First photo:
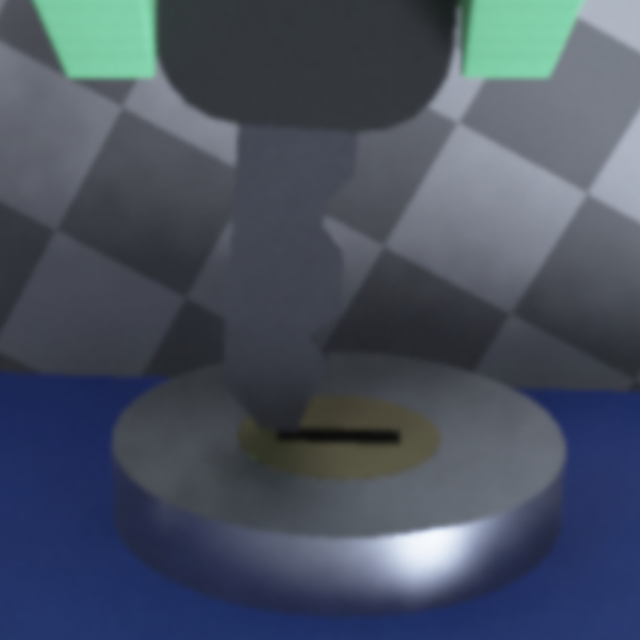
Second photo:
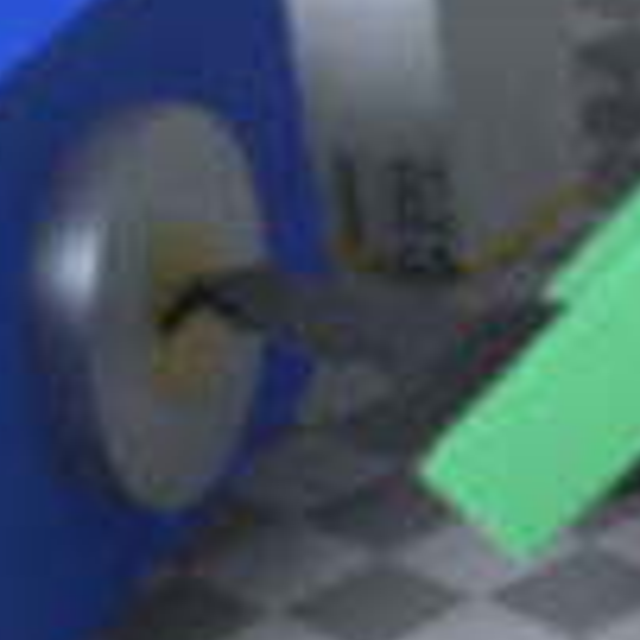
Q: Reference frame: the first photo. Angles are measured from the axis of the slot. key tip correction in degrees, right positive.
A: 2.6
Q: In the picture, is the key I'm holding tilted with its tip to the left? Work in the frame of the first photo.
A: Yes
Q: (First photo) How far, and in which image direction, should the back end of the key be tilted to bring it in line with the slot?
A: 2.6° to the left
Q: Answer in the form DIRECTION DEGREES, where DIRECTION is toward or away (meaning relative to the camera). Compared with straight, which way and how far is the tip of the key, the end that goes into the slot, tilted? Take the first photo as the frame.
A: toward 12.3
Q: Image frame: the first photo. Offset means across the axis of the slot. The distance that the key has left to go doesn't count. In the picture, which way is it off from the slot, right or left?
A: left
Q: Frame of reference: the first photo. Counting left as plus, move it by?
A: -4.2 mm
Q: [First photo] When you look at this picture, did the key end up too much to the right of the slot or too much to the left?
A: left
